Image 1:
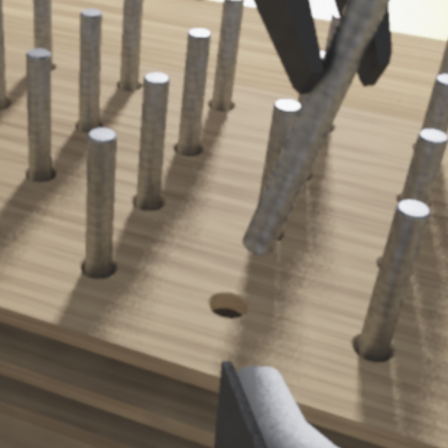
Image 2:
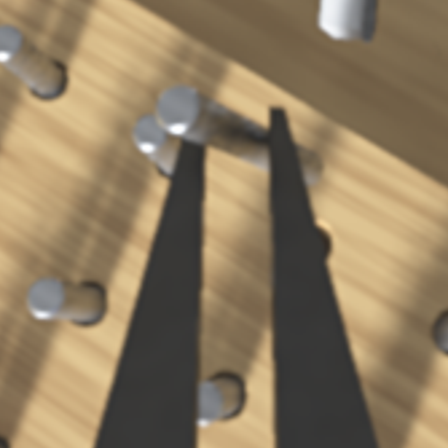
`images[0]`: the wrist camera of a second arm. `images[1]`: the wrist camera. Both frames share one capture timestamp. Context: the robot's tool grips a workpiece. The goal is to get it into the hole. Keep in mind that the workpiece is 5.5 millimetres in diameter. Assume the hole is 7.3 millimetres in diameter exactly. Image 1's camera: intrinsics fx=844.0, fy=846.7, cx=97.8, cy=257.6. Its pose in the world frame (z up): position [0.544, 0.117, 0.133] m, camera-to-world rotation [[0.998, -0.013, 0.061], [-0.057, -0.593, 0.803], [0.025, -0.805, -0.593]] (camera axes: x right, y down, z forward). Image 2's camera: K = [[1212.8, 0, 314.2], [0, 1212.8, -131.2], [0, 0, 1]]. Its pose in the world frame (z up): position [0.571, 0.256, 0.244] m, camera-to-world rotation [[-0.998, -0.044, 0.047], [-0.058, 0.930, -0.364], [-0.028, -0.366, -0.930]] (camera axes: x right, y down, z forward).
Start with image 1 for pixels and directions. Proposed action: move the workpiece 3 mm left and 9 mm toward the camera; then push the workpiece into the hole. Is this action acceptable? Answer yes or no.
No. That move goes the wrong way. Tilt the workpiece's tail end 13° left and 5° toward the camera, pivoting on its lower end. Shift the workpiece 3 mm left and 9 mm away from the camera. Then push it straight in.
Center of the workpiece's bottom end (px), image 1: (256,247)
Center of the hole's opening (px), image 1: (228,305)
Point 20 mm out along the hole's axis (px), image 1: (241,218)
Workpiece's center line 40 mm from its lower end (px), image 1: (358,23)
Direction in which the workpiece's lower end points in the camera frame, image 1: [-0.26, 0.80, 0.55]
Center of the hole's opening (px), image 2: (311,243)
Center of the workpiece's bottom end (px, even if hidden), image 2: (308,168)
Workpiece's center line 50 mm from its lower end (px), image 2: (194,115)
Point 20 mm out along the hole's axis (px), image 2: (308,233)
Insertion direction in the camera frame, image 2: [0.03, 0.37, 0.93]
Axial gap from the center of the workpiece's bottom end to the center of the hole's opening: 21 mm
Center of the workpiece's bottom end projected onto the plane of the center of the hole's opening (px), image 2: (312,184)
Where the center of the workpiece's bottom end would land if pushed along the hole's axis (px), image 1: (240,339)

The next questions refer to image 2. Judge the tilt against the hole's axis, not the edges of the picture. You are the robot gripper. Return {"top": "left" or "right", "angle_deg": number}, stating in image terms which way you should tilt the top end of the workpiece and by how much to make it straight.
{"top": "right", "angle_deg": 14}
